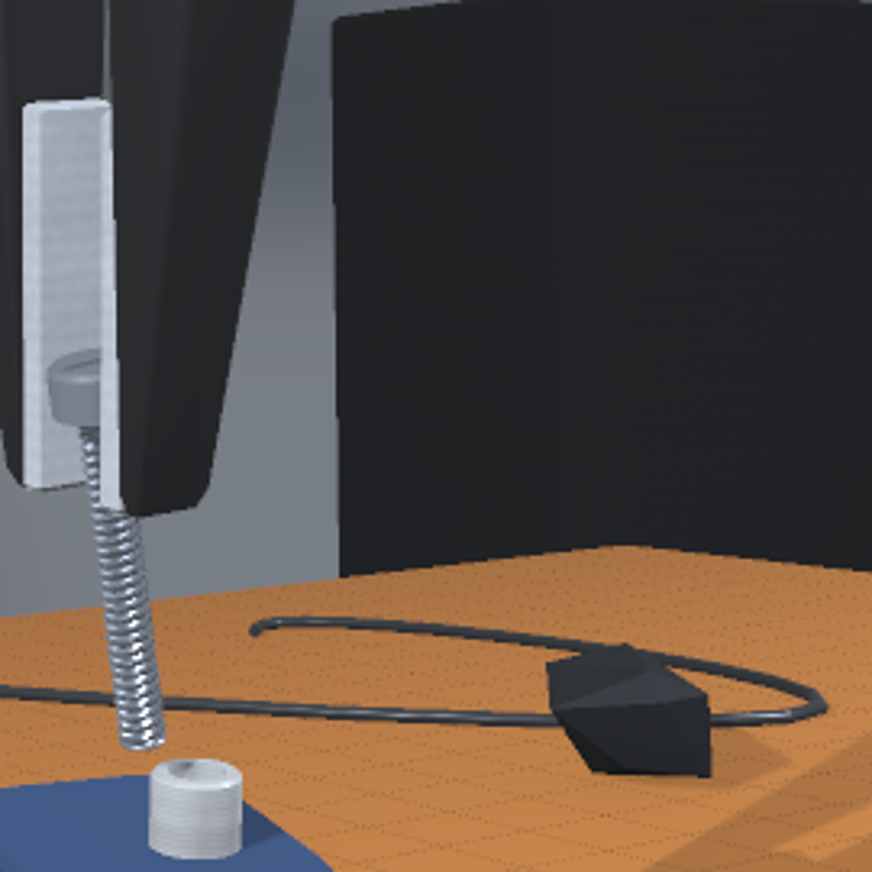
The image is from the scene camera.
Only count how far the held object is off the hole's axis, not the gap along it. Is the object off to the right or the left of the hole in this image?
The left
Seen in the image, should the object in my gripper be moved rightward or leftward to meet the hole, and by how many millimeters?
Rightward, 4 mm
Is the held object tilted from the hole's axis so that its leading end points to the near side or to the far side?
Far side
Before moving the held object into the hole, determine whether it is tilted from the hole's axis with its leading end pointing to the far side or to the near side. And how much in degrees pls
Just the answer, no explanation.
Far side, 9°
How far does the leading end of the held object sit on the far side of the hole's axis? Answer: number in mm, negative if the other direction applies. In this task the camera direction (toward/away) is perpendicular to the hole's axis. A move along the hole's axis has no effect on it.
0
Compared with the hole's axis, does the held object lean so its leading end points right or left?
Right
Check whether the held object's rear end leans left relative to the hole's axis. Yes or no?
Yes
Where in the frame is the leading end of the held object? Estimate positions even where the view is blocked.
(143, 741)
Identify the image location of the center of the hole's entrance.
(196, 770)
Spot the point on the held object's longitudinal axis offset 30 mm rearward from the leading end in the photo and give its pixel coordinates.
(98, 392)
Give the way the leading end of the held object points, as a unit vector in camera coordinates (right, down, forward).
[0.14, 0.94, 0.32]
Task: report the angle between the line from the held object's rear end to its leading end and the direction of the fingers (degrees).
11°
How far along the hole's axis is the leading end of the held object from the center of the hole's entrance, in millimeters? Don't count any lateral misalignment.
2 mm
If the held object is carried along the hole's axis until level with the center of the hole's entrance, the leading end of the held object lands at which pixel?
(142, 768)
